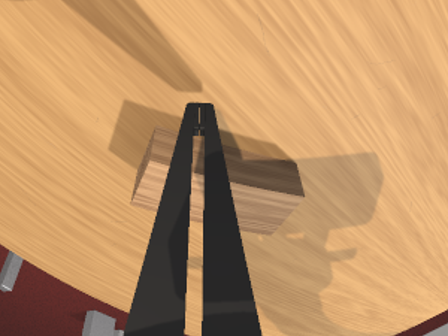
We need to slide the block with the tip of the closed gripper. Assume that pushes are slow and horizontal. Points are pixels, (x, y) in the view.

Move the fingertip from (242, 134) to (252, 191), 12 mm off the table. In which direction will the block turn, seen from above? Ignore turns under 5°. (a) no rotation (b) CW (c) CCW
b
